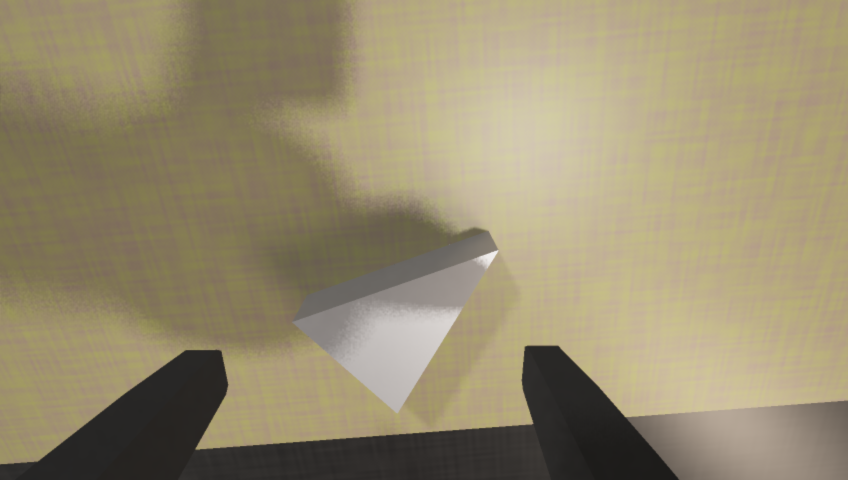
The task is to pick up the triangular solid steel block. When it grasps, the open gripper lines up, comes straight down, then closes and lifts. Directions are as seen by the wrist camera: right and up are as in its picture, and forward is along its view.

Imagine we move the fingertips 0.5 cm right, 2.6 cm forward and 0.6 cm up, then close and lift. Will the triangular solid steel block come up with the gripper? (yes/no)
no

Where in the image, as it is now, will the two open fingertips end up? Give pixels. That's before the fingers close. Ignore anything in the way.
[288, 315] and [517, 313]

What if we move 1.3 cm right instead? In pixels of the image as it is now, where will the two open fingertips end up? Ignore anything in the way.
[283, 367] and [581, 363]

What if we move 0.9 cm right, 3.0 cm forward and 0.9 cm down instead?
[306, 364] and [527, 361]

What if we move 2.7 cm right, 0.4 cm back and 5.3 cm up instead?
[346, 113] and [658, 111]

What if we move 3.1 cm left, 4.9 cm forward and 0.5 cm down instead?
[205, 335] and [396, 332]
